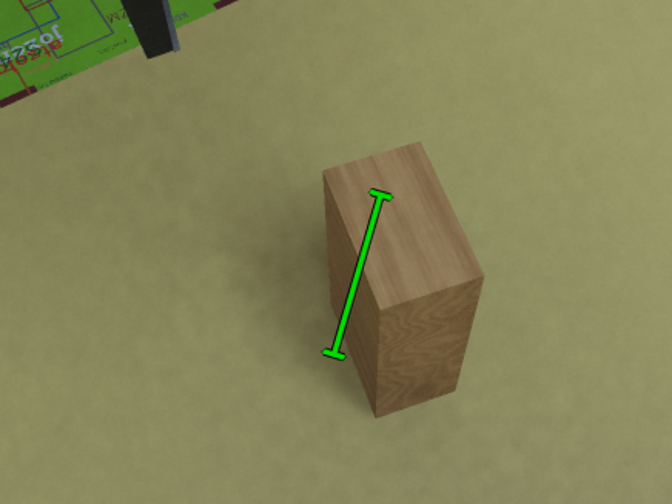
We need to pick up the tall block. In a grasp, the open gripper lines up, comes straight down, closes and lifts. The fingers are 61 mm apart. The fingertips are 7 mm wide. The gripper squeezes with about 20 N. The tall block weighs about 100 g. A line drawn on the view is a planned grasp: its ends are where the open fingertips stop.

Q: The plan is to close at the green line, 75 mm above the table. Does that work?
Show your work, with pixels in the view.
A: Open fingertips: [333, 354] and [380, 194]
Way in: a finger hits the tall block at [373, 156].
Answer: No
